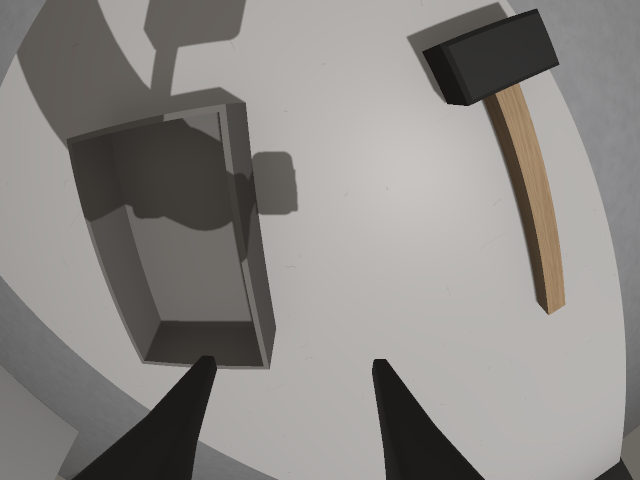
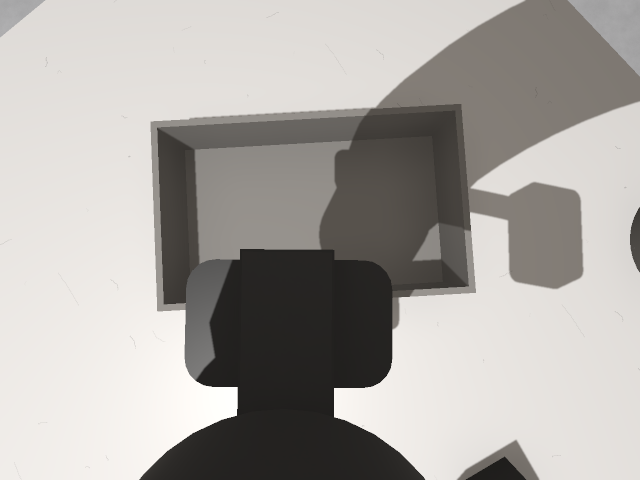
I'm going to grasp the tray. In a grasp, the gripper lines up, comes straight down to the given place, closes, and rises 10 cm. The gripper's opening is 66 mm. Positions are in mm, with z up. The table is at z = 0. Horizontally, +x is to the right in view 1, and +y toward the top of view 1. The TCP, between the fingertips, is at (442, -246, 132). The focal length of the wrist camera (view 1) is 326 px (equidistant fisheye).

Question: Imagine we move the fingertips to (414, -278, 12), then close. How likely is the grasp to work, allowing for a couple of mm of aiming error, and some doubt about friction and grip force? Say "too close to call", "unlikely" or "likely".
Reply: likely

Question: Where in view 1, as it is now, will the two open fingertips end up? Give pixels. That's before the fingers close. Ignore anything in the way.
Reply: (228, 279) and (311, 280)

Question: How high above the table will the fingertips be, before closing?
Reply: 12 mm

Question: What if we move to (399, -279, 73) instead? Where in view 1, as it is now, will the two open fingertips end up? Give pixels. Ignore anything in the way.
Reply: (184, 328) and (284, 333)

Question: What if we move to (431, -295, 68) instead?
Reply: (236, 344) and (335, 346)

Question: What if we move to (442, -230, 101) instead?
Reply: (226, 291) and (366, 292)

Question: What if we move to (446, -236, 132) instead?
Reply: (220, 346) and (384, 348)
